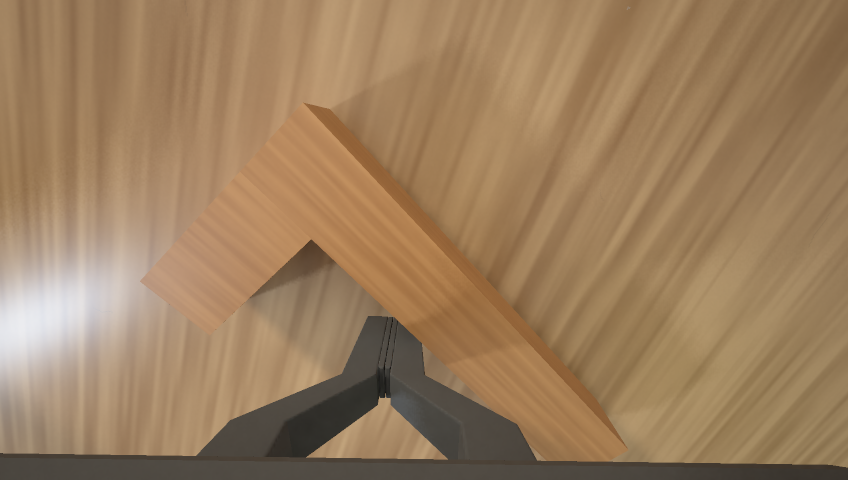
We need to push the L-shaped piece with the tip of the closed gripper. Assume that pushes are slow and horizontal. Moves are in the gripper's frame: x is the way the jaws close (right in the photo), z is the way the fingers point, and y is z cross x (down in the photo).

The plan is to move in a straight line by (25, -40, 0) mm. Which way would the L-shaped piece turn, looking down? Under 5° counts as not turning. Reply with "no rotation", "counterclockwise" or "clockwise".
counterclockwise
